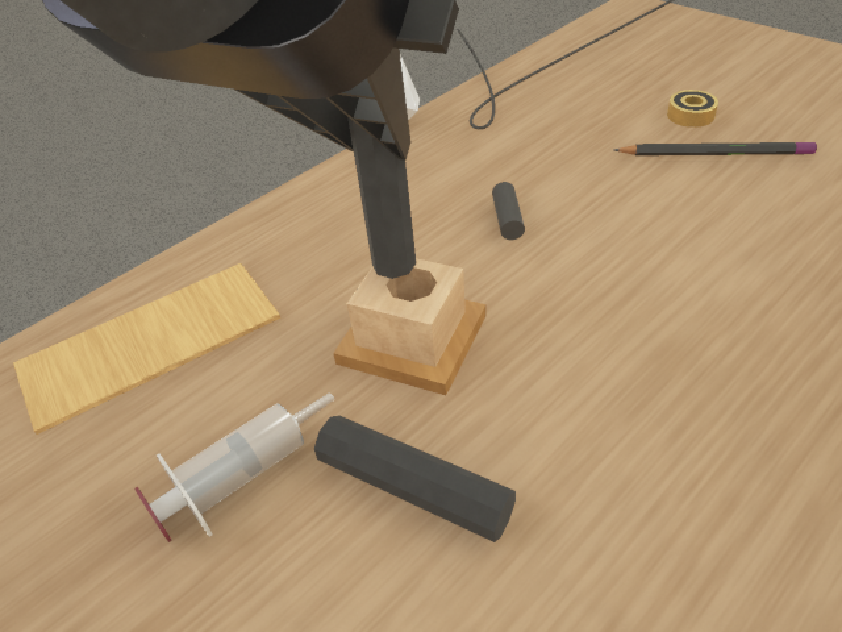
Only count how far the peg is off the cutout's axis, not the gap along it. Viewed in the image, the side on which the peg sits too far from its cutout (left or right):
Left
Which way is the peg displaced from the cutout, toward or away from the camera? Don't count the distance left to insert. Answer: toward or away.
away
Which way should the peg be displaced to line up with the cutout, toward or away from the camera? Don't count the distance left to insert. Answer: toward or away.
toward
